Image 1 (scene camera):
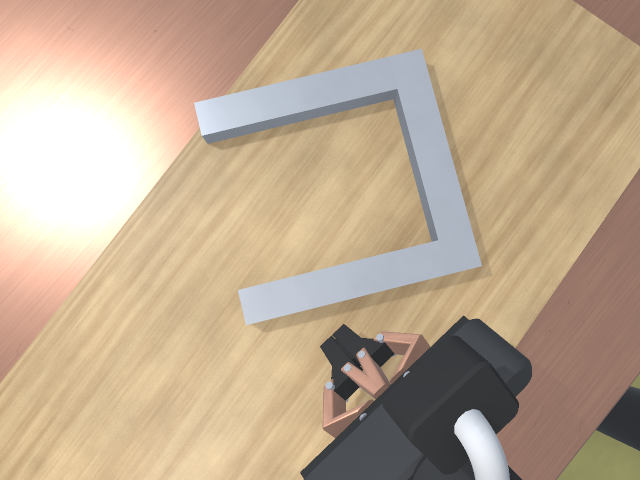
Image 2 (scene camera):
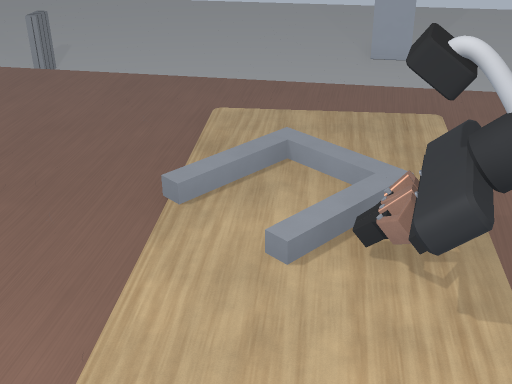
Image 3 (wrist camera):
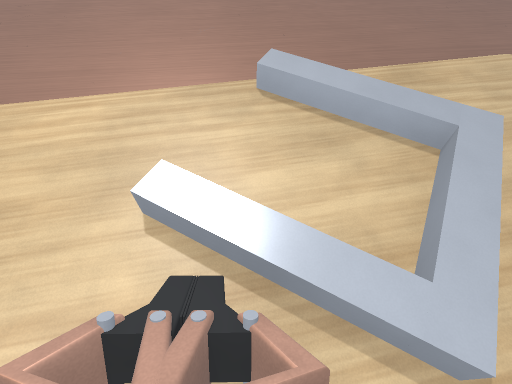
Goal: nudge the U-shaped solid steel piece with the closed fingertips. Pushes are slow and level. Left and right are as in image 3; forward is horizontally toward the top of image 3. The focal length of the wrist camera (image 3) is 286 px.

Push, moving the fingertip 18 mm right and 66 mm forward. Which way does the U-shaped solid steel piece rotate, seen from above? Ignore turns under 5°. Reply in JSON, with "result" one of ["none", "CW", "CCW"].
{"result": "CW"}

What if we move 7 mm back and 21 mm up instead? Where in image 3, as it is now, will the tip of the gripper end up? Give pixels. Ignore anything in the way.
(184, 299)
